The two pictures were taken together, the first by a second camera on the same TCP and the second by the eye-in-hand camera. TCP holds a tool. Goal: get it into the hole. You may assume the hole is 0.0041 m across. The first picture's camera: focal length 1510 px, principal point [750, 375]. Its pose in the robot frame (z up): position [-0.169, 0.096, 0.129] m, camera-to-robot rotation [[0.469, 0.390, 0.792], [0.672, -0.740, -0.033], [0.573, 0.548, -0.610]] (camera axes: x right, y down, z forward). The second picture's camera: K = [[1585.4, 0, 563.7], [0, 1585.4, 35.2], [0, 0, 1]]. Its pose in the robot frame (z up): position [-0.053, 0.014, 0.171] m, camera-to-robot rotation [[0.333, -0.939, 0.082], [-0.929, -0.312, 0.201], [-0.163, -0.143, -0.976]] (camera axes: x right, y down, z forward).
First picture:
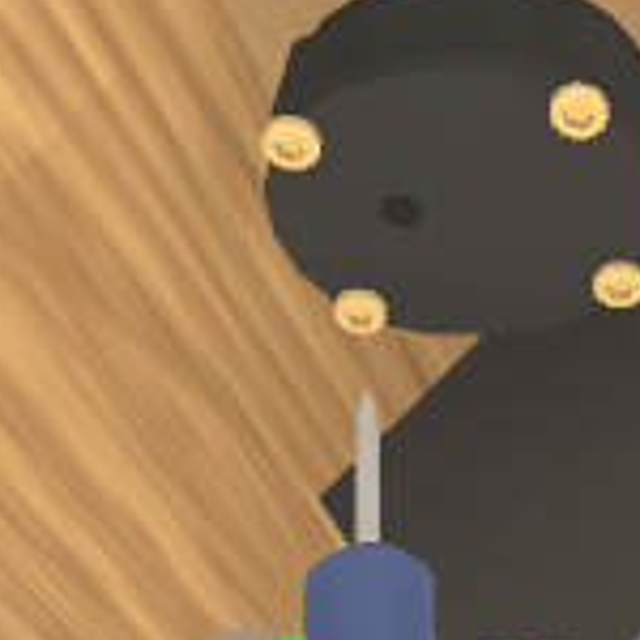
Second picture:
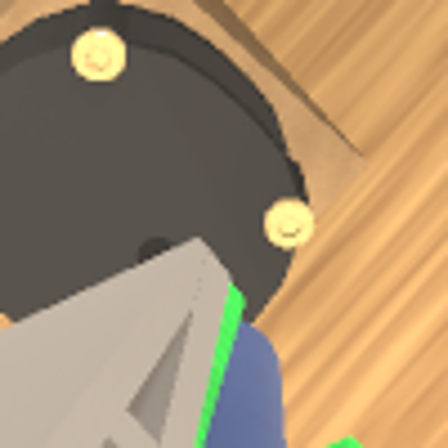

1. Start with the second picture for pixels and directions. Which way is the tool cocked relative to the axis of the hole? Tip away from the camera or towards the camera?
away
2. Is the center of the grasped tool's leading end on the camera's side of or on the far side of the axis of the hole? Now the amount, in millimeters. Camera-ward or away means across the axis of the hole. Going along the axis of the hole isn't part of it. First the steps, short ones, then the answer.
The second picture: tip at [220, 301], hole at [157, 254]
The first picture: tip at [367, 391], hole at [400, 210]
Let g be the gap along the axis, d the offset away from the second picture's camera, and s the offset to the right in the second picture
s ≈ 6.0 mm
In the second picture it looks 4.5 mm out along the axis: 0.39 g + 0.92 d - 0.04 s = 4.5
In the first picture it looks 16.7 mm out along the axis: 0.66 g - 0.26 d + 0.71 s = 16.7
Solving: g = 17.9 mm, d = -2.4 mm
So: camera's side, 2.4 mm
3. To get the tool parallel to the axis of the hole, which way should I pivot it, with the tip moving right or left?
left
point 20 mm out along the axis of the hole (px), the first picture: [370, 358]
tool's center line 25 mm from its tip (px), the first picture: [368, 626]
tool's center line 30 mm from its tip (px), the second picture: [215, 418]
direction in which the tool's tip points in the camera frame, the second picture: [-0.20, -0.13, 0.97]
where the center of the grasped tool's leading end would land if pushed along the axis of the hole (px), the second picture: [215, 229]
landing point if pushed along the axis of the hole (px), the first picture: [393, 260]
